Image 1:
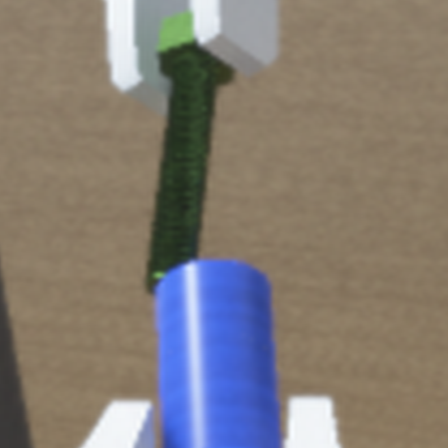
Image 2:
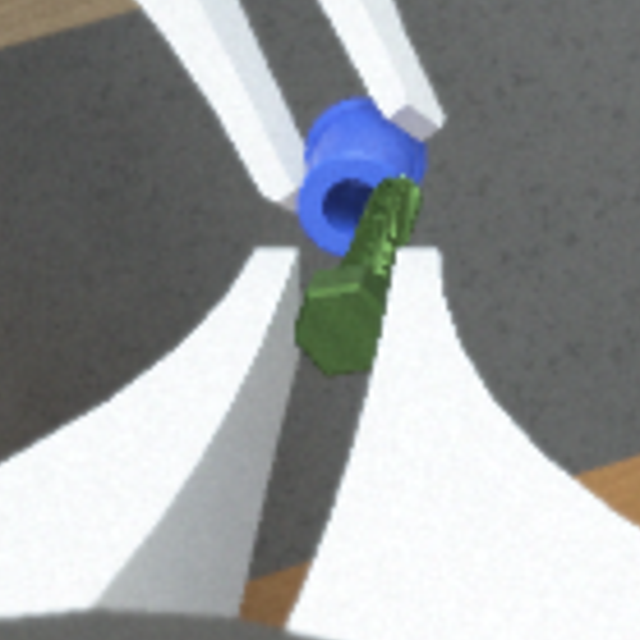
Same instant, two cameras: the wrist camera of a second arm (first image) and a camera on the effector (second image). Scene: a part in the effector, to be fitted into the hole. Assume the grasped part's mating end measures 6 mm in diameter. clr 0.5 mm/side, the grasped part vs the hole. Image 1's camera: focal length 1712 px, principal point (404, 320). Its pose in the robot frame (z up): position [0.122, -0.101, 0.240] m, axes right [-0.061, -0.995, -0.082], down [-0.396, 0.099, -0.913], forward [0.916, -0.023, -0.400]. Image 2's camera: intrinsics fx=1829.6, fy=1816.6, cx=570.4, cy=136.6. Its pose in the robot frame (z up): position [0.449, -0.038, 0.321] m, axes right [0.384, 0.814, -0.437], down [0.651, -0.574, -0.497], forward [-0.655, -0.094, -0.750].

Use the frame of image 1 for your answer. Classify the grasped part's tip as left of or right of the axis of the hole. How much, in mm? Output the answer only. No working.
left, 5.1 mm
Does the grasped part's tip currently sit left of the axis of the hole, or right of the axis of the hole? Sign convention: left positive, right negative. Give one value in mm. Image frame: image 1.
5.1
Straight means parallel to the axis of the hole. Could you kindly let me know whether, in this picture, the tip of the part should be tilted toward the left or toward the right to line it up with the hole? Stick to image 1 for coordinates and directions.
The tip should be tilted toward the right.
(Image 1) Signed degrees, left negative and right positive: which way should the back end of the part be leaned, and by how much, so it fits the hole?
-7.6°
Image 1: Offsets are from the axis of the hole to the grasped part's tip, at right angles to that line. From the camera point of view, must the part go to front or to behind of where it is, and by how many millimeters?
To front, 2.6 mm
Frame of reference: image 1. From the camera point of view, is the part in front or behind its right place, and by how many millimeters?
Behind, 2.6 mm
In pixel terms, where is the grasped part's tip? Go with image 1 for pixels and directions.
(169, 288)
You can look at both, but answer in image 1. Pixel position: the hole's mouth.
(214, 287)
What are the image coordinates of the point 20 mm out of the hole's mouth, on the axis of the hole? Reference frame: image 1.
(206, 145)
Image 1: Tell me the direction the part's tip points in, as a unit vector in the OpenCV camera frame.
[-0.03, 0.86, -0.51]
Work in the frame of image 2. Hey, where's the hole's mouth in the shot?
(351, 206)
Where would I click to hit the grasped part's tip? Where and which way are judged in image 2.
(398, 197)
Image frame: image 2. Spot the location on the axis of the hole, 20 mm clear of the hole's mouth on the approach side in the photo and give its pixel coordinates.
(338, 254)
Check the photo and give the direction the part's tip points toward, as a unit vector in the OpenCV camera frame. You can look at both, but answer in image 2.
[0.05, -0.31, 0.95]
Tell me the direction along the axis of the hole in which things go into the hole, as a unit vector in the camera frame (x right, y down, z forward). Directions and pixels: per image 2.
[-0.04, -0.22, 0.97]
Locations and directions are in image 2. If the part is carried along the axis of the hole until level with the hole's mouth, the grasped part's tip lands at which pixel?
(398, 194)
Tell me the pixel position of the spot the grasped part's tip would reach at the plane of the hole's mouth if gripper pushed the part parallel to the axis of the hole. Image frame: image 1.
(169, 300)
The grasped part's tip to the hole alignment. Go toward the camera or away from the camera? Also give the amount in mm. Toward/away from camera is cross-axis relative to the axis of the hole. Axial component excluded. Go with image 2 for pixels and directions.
away, 2.8 mm
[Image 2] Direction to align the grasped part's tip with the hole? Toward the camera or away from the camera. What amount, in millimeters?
away, 2.8 mm
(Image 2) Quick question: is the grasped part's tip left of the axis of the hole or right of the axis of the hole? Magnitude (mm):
right, 5.0 mm
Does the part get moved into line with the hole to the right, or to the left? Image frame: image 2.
left
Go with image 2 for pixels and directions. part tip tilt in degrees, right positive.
4.0
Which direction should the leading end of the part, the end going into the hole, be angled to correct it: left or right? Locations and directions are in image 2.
left
